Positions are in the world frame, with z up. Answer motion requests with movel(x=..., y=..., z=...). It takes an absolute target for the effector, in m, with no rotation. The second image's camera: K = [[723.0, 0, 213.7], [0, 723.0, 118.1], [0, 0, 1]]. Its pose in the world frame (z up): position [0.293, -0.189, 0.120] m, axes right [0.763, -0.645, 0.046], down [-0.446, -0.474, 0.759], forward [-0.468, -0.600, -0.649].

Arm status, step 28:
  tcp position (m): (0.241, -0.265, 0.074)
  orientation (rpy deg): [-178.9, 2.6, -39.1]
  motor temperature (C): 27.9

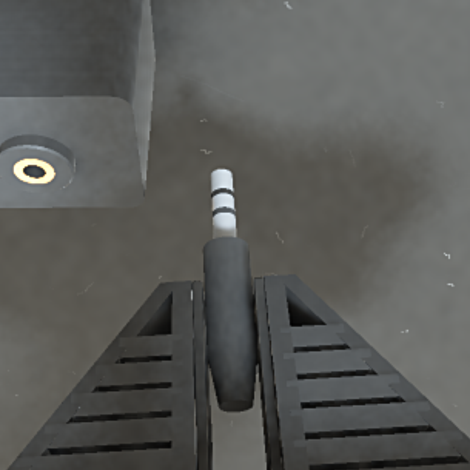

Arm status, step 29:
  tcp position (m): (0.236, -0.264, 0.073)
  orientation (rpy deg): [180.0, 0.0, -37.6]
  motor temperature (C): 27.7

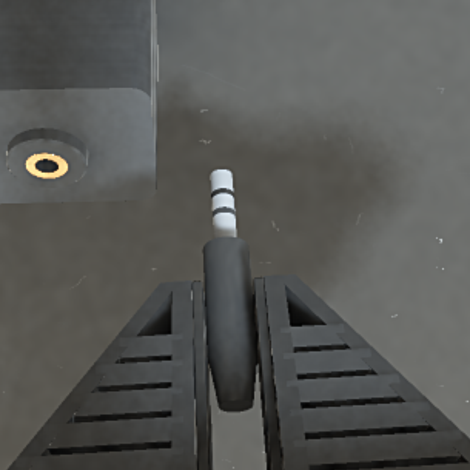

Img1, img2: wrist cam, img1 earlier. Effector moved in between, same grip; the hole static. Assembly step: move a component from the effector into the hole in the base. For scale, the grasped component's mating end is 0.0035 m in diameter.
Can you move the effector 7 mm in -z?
movel(x=0.236, y=-0.264, z=0.066)

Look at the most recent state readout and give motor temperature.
27.7 C

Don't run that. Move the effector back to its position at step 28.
movel(x=0.241, y=-0.265, z=0.074)
